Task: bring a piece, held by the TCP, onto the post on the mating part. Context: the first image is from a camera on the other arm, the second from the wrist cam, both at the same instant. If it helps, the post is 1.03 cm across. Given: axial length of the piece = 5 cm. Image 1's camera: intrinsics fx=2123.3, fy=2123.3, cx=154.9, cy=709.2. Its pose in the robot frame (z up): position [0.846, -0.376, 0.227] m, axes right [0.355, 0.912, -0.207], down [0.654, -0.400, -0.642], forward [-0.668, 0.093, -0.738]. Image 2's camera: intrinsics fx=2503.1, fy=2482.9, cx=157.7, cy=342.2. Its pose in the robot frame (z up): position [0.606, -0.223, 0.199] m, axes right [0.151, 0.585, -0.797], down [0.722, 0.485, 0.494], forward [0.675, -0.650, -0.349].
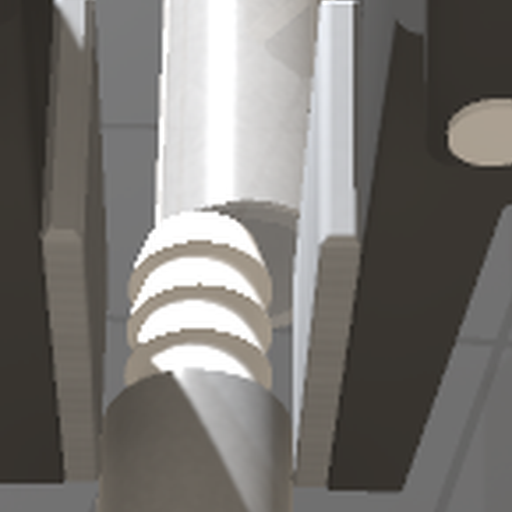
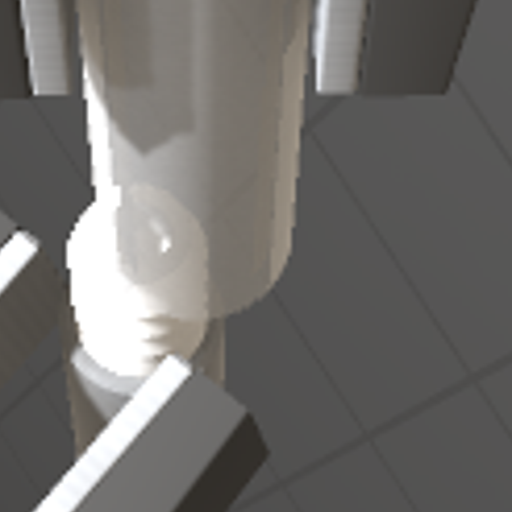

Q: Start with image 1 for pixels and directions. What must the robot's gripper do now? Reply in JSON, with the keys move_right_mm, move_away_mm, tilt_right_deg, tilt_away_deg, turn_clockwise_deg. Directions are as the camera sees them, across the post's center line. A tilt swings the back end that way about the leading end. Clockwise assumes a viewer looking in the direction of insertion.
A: {"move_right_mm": -3.4, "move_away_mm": -2.6, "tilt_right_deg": 0, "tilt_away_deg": 0, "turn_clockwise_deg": 0}
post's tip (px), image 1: (201, 252)
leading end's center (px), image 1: (247, 271)
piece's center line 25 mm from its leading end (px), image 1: (249, 37)
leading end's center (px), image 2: (195, 233)
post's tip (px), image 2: (136, 233)
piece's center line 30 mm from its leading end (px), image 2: (194, 34)
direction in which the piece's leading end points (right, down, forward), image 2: [0.02, 0.37, 0.93]
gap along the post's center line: 1 mm
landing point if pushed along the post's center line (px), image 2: (195, 237)
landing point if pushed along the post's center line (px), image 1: (247, 277)

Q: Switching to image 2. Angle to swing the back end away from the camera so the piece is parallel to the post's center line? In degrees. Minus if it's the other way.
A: 0
